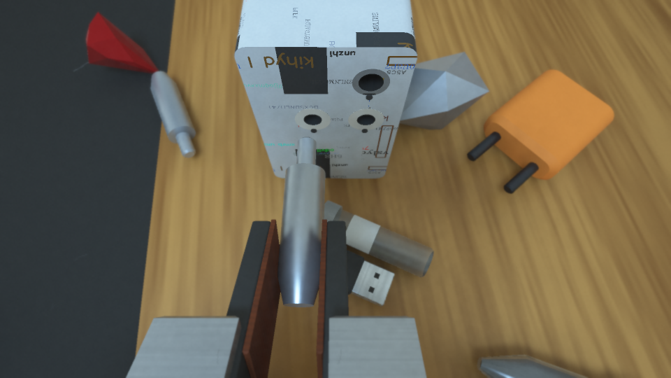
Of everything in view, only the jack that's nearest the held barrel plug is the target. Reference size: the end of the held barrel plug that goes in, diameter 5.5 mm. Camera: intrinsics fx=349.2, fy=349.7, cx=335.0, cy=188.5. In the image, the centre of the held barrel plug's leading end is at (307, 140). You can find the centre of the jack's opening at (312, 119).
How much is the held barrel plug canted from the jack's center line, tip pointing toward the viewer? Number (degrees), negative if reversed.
0
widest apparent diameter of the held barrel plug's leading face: 13 px
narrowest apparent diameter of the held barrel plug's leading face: 7 px
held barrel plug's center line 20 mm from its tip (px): (304, 202)
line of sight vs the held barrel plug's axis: 57°
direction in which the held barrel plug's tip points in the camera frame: [0.01, -0.90, 0.43]
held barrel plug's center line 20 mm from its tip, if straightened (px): (304, 202)
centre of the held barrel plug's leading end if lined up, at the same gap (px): (311, 144)
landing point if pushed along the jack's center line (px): (308, 115)
